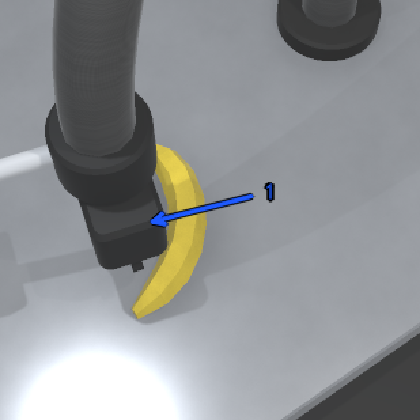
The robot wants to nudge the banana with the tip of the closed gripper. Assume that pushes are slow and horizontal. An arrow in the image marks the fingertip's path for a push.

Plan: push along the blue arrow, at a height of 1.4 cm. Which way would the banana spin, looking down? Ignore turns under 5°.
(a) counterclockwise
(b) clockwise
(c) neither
a
